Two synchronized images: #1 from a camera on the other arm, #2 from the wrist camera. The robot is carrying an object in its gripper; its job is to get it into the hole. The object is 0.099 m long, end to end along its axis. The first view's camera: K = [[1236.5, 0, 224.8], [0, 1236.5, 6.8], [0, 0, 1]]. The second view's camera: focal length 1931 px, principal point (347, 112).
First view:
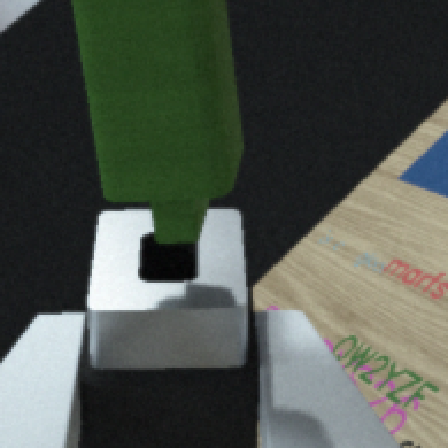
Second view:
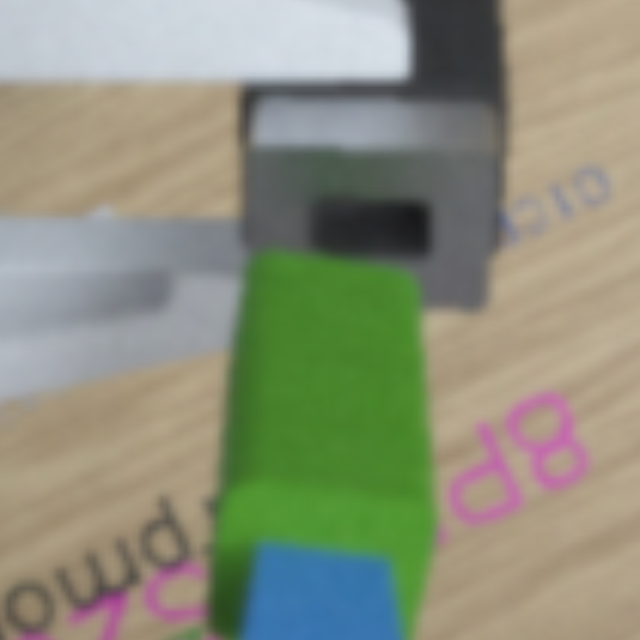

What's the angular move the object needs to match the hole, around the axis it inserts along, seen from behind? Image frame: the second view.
9 degrees counterclockwise

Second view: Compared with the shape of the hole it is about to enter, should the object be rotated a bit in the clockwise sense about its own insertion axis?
No

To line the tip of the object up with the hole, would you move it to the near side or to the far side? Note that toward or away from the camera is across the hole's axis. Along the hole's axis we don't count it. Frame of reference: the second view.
near side

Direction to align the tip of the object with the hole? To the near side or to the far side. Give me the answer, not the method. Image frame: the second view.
near side

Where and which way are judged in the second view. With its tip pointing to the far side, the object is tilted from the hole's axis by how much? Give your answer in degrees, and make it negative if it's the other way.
+7

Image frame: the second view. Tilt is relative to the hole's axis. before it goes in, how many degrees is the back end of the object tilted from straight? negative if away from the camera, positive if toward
+7°

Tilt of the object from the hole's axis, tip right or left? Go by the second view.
left

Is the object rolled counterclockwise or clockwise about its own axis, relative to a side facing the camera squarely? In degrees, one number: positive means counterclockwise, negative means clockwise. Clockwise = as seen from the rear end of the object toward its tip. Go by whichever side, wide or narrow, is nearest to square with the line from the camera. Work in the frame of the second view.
-9
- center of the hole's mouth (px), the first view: (168, 256)
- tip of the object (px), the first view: (183, 223)
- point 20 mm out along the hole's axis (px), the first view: (166, 112)
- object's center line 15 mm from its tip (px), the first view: (167, 110)
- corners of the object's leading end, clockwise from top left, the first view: (169, 206), (209, 204), (198, 242), (156, 243)
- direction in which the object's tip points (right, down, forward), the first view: [0.12, 0.94, 0.31]
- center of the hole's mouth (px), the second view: (370, 230)
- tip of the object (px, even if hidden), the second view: (322, 290)
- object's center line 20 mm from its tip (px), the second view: (321, 414)
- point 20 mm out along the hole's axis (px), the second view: (365, 365)
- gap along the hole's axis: 7.1 mm
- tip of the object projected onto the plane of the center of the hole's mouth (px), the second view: (326, 245)
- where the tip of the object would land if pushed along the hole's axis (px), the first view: (184, 274)

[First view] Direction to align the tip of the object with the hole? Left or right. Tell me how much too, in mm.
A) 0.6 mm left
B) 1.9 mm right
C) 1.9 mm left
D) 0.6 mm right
C

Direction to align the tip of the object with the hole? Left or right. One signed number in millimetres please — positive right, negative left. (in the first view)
-1.9

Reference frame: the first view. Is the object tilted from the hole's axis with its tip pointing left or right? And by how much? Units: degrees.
6° right

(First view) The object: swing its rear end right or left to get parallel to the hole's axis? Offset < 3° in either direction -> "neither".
right
